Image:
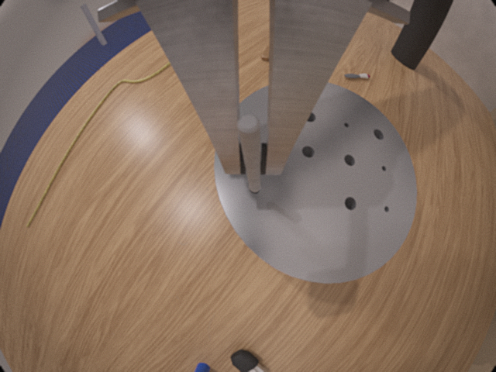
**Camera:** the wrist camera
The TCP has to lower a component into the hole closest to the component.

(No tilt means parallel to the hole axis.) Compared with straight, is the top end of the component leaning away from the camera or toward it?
Toward
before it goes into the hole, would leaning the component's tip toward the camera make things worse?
no
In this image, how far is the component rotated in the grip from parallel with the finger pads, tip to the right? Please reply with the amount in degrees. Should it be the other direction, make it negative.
2.4
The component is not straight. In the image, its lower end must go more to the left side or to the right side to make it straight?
left
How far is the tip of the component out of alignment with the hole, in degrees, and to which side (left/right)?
2.4 degrees, right
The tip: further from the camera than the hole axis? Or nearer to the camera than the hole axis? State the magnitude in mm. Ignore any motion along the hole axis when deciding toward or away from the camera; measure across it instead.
3 mm nearer
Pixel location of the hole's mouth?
[255, 188]
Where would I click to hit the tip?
[255, 187]
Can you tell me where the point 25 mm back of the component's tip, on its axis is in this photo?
[253, 173]
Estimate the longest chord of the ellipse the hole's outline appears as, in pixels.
11
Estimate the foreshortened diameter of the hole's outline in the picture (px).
10
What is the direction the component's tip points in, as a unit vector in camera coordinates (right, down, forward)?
[0.06, 0.29, 0.96]
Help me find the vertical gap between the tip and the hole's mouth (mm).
10
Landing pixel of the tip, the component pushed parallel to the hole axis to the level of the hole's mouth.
[254, 192]
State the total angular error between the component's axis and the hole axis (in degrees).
3.0
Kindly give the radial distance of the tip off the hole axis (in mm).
3
